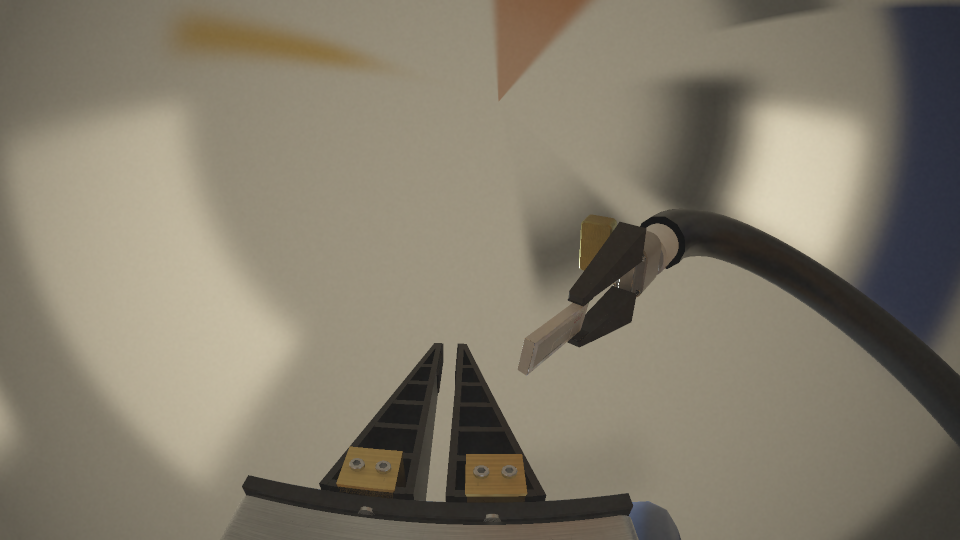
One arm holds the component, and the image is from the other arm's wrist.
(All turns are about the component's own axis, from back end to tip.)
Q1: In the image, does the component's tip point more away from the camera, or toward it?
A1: Toward

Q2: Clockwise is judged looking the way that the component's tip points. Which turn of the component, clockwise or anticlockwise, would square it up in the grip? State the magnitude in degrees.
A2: Clockwise, 9 degrees
